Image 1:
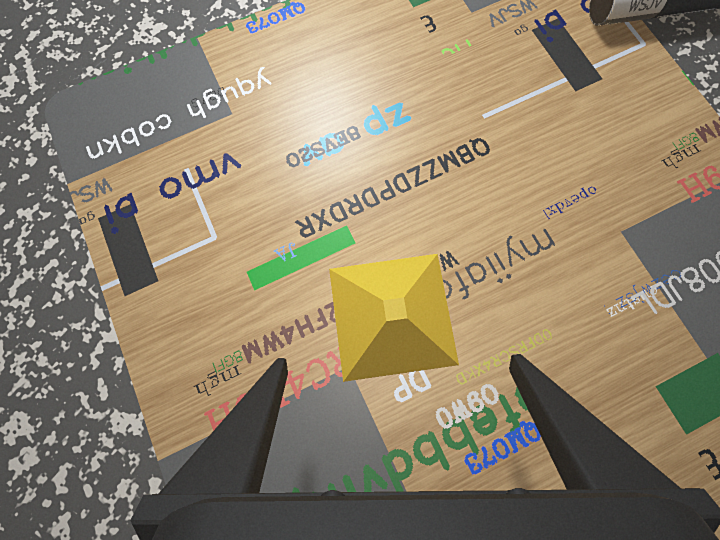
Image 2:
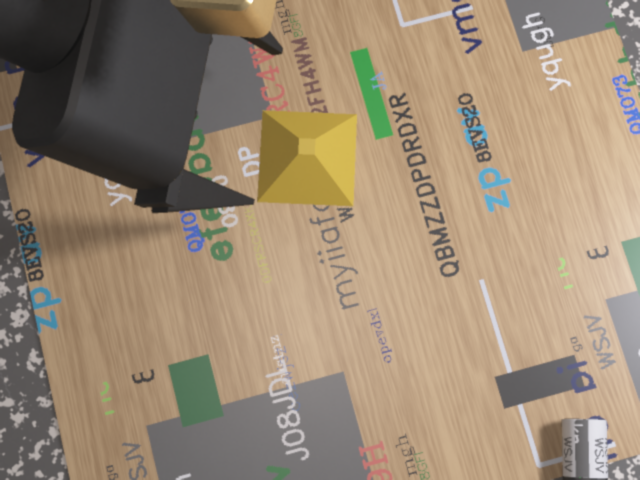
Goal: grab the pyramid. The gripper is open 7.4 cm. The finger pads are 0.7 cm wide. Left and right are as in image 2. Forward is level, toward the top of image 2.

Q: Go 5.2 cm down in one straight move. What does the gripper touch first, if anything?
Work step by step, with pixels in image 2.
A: Path of the gripper's tip: (264, 126) to (270, 156)
Height above the table: 3.9 cm to -1.3 cm
After 3.8 cm, a finger hits the table at (277, 79).
Answer: The table
